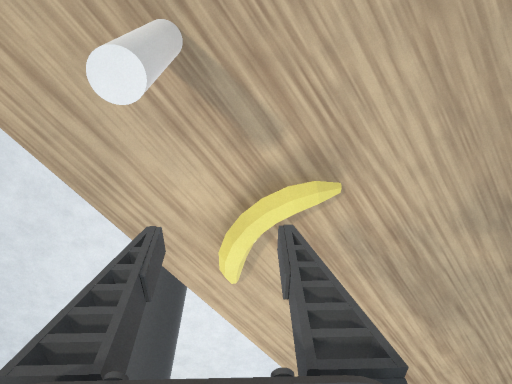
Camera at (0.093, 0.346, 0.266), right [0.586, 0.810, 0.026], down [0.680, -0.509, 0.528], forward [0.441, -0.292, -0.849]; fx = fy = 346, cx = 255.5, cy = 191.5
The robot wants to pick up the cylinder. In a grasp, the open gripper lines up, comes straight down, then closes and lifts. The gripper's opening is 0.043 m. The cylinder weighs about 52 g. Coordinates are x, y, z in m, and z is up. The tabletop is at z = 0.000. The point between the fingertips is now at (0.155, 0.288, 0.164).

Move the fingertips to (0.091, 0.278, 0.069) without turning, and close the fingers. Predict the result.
It's held firmly, and lifts cleanly.

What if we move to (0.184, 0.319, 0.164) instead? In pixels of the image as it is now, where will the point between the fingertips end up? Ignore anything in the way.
(330, 246)

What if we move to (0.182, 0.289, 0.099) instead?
(258, 193)

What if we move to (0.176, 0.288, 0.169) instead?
(253, 280)

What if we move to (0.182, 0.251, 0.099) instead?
(208, 226)

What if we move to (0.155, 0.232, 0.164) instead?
(119, 299)

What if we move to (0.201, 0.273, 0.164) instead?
(259, 316)

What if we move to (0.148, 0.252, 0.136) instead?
(155, 226)

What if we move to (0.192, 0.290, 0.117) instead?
(273, 222)
